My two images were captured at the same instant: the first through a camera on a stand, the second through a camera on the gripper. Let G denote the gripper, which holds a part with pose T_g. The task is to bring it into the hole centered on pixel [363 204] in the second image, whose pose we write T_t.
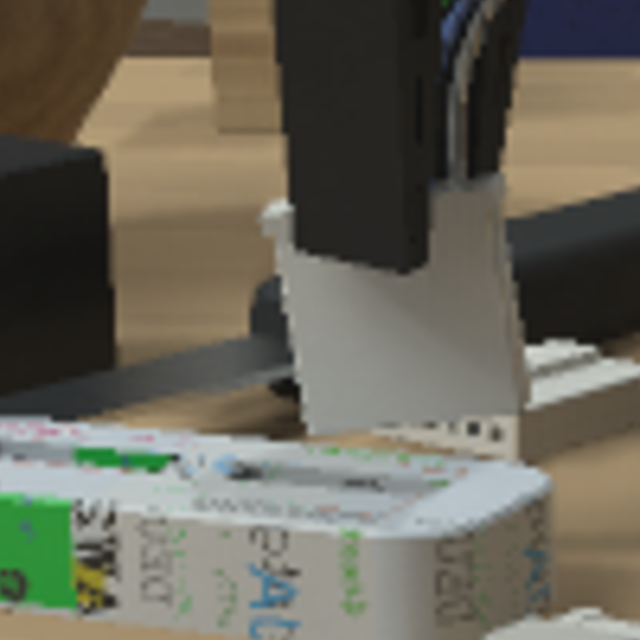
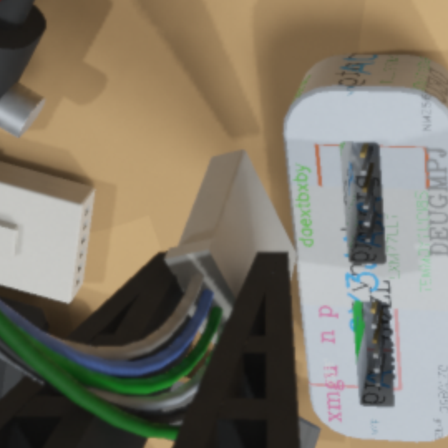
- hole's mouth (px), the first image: (337, 479)
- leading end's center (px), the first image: (420, 418)
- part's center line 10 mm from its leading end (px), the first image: (403, 316)
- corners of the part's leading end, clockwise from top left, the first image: (320, 422), (534, 399), (523, 415), (306, 437)
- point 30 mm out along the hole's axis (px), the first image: (322, 156)
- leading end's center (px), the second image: (255, 206)
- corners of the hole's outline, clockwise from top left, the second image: (338, 141), (379, 142), (386, 264), (348, 263)
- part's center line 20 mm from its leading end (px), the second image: (225, 307)
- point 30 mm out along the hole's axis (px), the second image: (323, 346)
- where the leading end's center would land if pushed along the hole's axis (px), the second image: (258, 199)
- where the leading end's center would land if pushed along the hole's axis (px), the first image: (421, 438)

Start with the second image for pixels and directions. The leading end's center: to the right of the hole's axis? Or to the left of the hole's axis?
left

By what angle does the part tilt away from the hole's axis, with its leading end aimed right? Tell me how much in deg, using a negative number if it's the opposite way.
-5.3

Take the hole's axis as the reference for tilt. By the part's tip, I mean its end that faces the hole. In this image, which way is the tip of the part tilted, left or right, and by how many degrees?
Left, 5.3 degrees

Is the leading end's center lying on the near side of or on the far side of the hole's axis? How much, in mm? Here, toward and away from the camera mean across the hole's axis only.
far side, 6 mm

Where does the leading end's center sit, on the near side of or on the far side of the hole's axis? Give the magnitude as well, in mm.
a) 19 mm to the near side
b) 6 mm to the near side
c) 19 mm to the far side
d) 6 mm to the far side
d

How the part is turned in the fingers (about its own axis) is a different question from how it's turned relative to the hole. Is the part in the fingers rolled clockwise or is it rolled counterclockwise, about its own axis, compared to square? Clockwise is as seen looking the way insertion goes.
counterclockwise

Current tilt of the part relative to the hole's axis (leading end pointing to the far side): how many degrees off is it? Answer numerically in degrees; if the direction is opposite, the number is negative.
-4.5

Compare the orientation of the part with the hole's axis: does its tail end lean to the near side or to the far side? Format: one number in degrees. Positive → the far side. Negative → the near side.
4.5

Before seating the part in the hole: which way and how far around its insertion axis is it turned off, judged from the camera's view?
counterclockwise 15.1°

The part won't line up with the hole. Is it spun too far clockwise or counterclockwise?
It's spun 15.1° too far counterclockwise.

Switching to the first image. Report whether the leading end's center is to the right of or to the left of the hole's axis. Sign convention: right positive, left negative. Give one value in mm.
8
